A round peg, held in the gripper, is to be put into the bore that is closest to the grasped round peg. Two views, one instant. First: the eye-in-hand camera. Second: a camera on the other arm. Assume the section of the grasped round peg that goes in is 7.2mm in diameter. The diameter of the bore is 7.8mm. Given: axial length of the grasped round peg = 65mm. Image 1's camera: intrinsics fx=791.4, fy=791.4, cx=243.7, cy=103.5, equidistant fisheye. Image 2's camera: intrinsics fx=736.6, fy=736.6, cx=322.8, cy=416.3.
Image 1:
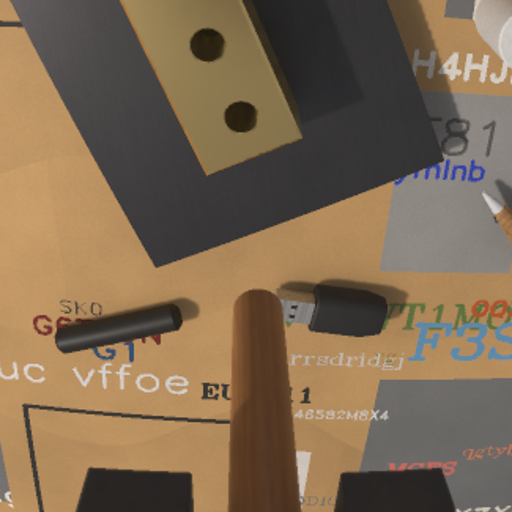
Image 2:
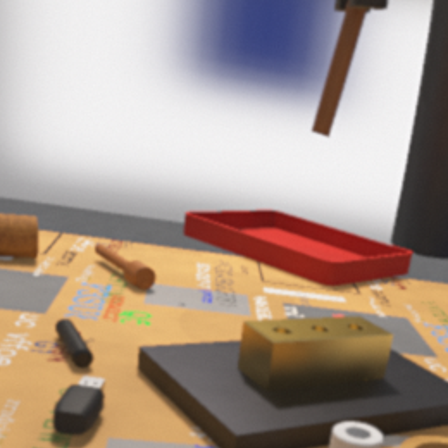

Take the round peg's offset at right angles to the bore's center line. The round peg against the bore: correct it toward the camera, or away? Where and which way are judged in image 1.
away
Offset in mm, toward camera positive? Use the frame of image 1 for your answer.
2.4 mm
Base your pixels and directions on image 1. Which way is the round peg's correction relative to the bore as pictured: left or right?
Left
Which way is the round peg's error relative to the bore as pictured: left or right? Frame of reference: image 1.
Right
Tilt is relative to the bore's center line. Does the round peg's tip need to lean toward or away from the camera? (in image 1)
It needs to lean toward the camera.
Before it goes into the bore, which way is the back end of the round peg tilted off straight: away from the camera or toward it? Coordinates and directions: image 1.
The back end is tilted 8° toward the camera.
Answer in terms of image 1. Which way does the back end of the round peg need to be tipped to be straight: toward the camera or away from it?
The back end needs to be tipped away from the camera.
